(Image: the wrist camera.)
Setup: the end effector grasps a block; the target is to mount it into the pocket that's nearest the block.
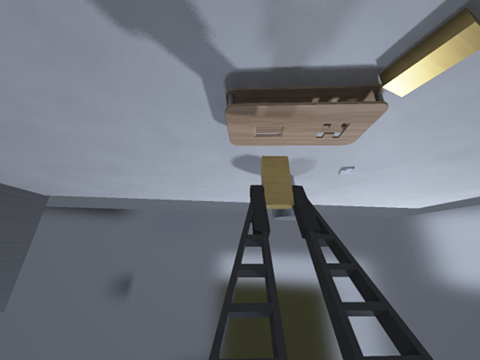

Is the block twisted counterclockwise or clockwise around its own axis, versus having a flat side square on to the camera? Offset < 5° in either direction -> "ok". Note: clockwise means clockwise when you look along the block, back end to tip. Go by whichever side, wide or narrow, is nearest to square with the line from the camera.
clockwise
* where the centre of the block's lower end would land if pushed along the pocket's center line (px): [272, 131]
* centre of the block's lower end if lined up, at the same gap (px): [269, 159]
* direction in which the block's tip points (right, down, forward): [0.00, -0.91, 0.41]
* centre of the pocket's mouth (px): [268, 131]
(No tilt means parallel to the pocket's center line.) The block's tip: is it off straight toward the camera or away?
Away, by 4°.
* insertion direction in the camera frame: [0.02, -0.94, 0.34]
